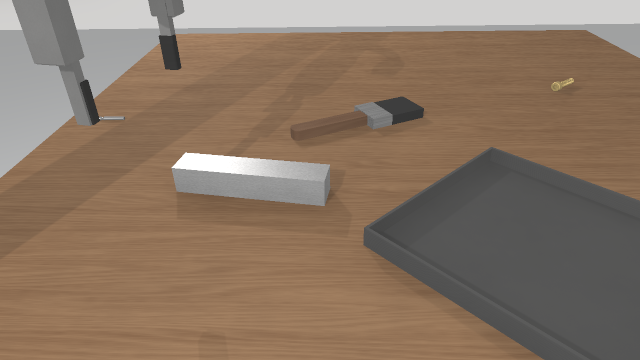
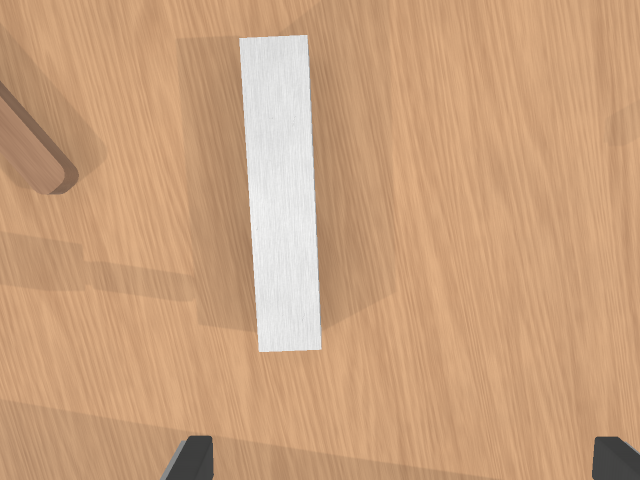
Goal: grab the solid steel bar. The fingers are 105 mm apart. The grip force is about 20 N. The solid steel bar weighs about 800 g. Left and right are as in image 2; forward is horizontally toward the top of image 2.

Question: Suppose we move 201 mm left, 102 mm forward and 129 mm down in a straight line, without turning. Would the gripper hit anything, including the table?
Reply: Yes
